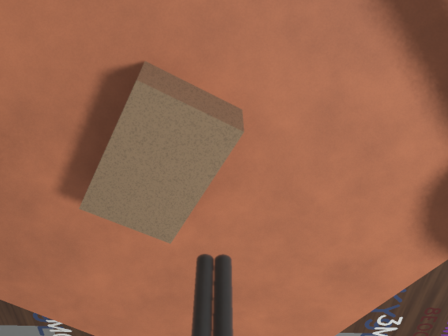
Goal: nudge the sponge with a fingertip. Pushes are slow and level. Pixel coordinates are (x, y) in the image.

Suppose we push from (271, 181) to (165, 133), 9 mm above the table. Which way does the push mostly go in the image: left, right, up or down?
left

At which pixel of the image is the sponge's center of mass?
(158, 160)

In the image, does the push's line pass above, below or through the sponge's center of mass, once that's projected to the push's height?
Above it

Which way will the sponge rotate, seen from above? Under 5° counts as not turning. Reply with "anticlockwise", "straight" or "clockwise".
anticlockwise
